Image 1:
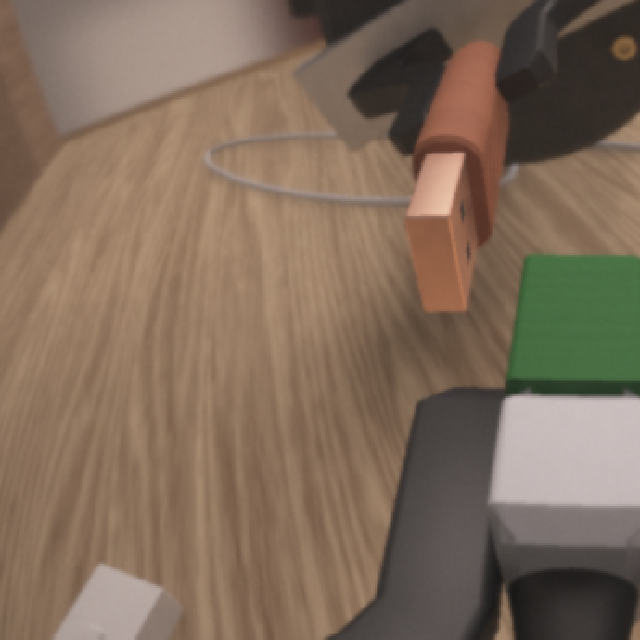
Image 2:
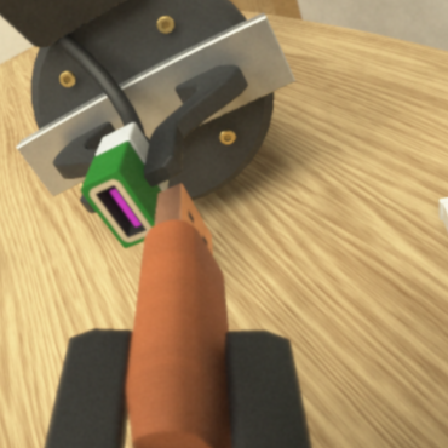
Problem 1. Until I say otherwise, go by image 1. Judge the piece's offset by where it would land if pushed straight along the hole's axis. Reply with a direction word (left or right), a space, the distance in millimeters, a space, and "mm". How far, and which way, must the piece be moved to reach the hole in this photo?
right 14.2 mm
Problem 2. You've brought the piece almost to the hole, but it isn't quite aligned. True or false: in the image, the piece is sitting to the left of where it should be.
True
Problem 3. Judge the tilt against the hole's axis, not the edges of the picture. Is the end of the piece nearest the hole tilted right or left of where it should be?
right
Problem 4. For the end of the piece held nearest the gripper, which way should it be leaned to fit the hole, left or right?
right
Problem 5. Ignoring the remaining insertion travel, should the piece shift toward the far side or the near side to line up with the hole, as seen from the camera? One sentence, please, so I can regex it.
It should shift toward the near side.
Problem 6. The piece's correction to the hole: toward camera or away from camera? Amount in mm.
Toward camera, 3.4 mm.
